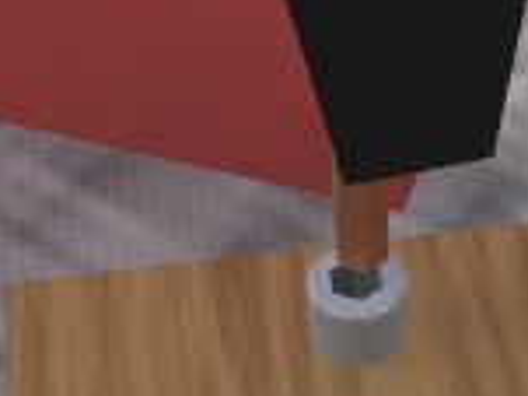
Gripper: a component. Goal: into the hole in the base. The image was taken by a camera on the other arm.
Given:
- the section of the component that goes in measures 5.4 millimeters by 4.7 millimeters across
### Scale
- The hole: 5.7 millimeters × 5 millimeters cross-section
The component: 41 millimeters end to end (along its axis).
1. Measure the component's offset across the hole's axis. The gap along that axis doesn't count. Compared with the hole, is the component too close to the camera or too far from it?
Too far
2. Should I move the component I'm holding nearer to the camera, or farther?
I should move it nearer.
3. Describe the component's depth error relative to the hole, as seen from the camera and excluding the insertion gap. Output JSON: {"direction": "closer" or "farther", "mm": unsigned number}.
{"direction": "farther", "mm": 1}
